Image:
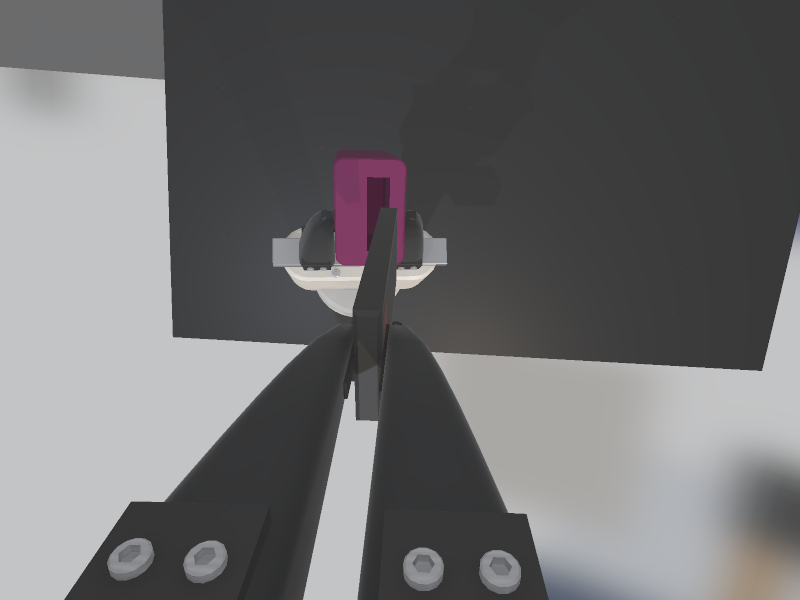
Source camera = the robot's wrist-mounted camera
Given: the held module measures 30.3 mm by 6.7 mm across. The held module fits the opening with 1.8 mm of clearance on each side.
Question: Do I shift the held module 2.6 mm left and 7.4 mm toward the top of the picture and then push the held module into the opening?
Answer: No. Swing the held module's tail end 9 degrees right and 4 degrees toward the top of the picture, pivoting on its tip. Then make that move, and push it straight in.
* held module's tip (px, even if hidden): (389, 242)
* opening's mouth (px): (378, 215)
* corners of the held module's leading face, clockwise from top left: (383, 209), (394, 209), (394, 274), (383, 273)
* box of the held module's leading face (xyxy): [383, 209, 394, 274]
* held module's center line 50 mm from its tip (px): (381, 288)
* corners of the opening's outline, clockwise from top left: (367, 177), (390, 177), (388, 250), (366, 251)
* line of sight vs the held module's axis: 18 degrees
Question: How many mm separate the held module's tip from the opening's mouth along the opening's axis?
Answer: Can't tell exactly when looking along the axis: roughly 6 to 30 mm. A look from the side would help.
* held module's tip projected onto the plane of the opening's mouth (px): (383, 230)
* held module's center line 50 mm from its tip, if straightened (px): (404, 279)
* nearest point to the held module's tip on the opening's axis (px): (382, 225)
